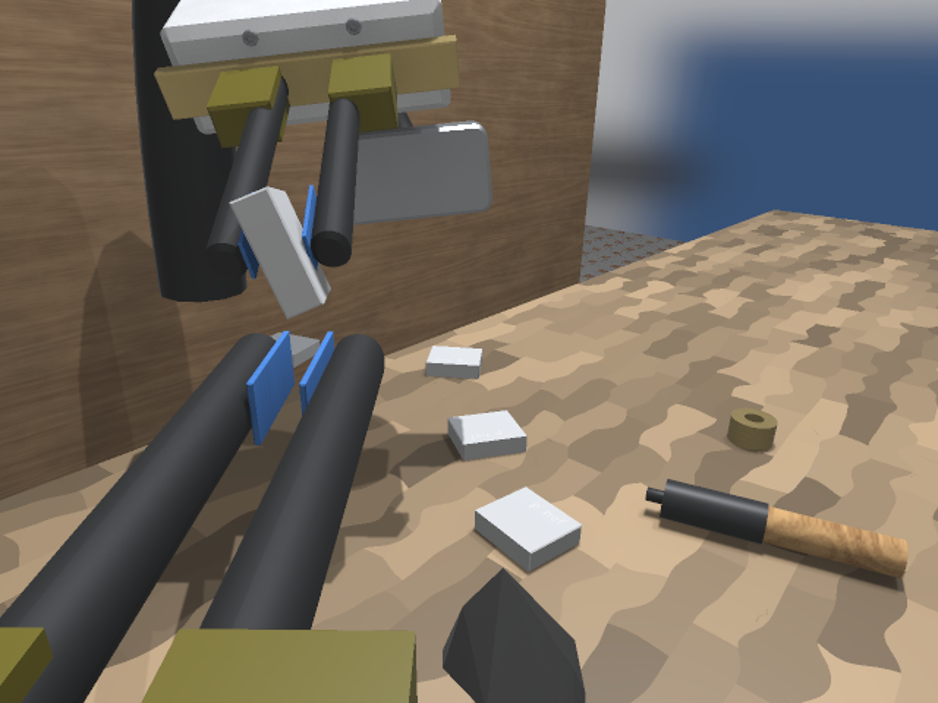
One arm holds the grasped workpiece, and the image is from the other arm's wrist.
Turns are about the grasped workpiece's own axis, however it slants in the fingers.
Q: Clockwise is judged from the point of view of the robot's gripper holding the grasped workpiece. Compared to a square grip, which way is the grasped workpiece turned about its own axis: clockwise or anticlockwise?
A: Clockwise
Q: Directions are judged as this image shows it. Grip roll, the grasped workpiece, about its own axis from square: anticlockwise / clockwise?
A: Anticlockwise
